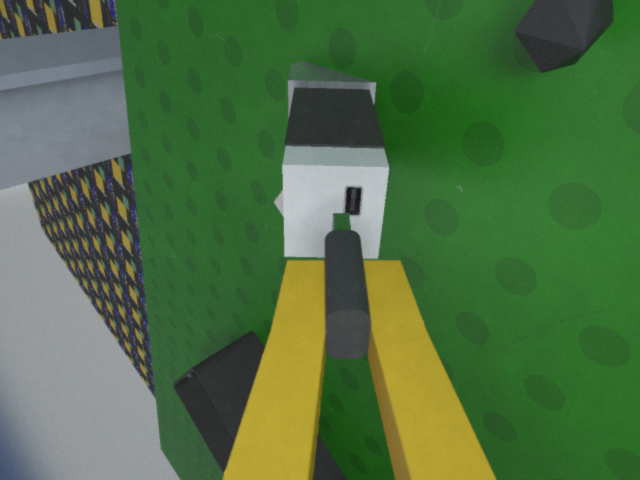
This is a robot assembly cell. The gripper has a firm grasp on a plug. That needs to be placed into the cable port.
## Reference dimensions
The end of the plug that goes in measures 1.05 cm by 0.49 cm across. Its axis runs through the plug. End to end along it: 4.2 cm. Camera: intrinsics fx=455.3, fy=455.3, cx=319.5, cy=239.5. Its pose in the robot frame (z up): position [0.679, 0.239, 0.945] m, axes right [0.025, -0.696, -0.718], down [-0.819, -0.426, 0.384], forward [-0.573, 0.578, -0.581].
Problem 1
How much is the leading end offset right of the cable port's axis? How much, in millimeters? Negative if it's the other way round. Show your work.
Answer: Leading end at x=340, y=227, cable port at x=353, y=201
Gap along the axis ≈ 23.1 mm
Pushed straight in, it lands at x=338, y=189
Its miss has a component of 13.7 px left
Scale that way ≈ 3.0 px/mm
Offset = 13.7 / 3.0 = 4.6 mm
Final answer: -4.6
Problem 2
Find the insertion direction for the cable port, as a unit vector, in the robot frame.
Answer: [0.00, 0.71, -0.70]
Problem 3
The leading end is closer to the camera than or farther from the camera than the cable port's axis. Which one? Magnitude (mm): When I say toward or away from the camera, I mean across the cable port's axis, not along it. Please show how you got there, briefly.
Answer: Leading end at x=340, y=227, cable port at x=353, y=201
Gap along the axis ≈ 23.1 mm
Pushed straight in, it lands at x=338, y=189
Its miss has a component of 13.1 px closer to the camera
Scale that way ≈ 2.62 px/mm
Offset = 13.1 / 2.62 = 5.0 mm
Final answer: 5.0 mm closer
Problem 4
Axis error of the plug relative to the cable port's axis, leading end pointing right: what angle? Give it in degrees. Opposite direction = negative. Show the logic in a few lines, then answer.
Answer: Leading end at x=340, y=227
30 mm back along its center line: x=345, y=298
If it were straight, that would be at x=344, y=298
The difference has a component of 0.6 px right
At about 4.25 px/mm, that's 0.6 / 4.25 = 0.1 mm
Its rear end leans asin(0.1 / 30) = 0° that way
Final answer: 0
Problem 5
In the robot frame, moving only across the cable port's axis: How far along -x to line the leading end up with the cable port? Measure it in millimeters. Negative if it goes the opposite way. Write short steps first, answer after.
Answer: Move right ≈ 4.6 mm, along [0.13, -0.69, -0.71]
Move farther from the camera ≈ 5.0 mm, along [-0.99, -0.09, -0.09]
x: 4.6 × 0.13 + 5.0 × -0.99 = -4.4 mm
Final answer: 4.4
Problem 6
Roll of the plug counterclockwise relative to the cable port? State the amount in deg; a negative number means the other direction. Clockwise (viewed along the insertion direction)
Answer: 1
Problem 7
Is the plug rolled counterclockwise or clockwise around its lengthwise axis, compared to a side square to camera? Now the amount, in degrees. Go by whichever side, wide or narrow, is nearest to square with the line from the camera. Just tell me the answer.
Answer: 5° clockwise
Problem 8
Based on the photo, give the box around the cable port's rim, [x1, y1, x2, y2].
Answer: [344, 186, 361, 214]
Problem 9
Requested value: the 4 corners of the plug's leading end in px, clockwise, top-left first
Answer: x=332, y=212, x=349, y=212, x=348, y=242, x=331, y=242
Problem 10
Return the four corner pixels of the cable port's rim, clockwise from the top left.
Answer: x=346, y=186, x=361, y=187, x=359, y=214, x=344, y=214
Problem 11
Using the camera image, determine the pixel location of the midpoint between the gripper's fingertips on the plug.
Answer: x=343, y=276
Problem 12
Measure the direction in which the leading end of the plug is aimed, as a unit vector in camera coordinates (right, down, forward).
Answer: [0.00, -0.58, 0.82]
